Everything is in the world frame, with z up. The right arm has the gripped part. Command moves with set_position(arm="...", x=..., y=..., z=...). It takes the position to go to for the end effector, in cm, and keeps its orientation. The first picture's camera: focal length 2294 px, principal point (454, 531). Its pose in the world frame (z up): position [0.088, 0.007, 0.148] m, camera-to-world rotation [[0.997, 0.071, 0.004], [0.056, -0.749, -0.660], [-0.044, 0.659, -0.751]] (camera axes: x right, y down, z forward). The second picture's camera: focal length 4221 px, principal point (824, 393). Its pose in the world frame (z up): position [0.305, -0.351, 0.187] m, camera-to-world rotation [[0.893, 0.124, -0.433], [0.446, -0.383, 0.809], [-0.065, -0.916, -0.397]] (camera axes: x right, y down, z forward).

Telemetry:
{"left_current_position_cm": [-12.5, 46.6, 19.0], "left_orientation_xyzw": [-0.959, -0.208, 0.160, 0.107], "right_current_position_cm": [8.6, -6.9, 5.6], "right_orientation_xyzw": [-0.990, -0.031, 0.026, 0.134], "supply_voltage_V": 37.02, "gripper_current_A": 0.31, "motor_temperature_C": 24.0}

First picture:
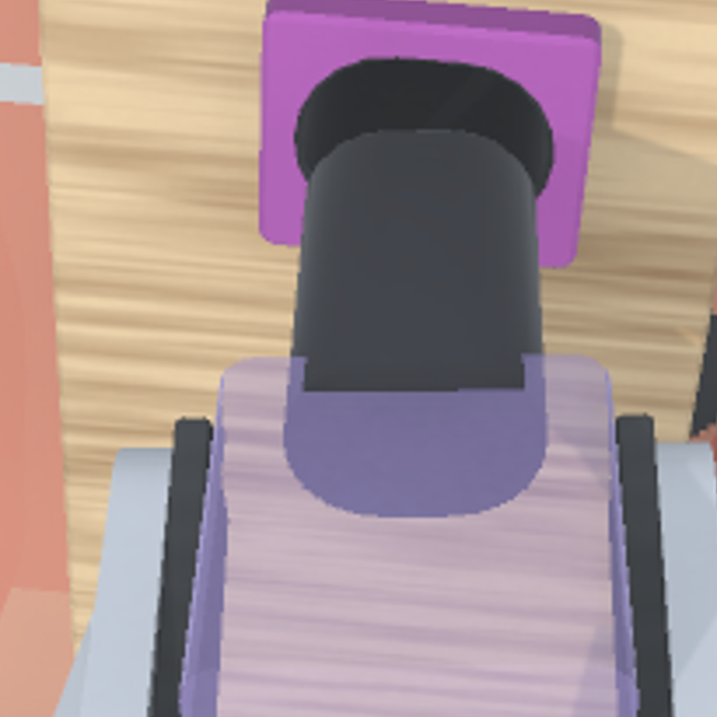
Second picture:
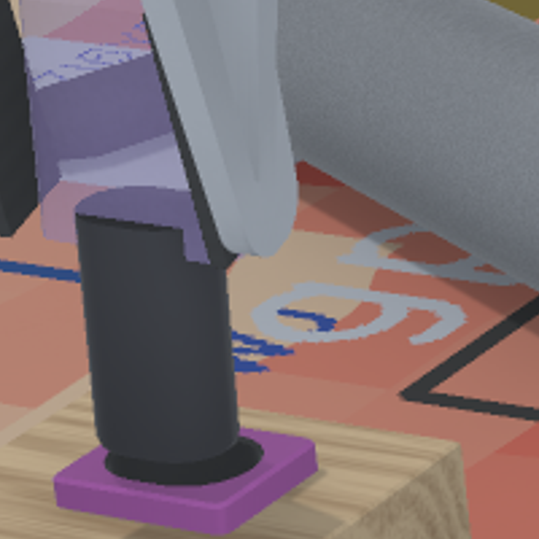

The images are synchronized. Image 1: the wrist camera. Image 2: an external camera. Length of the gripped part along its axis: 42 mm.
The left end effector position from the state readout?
[-12.5, 46.6, 19.0]
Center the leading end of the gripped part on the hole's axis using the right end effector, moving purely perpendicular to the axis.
set_position(arm="right", x=8.6, y=-6.7, z=5.6)
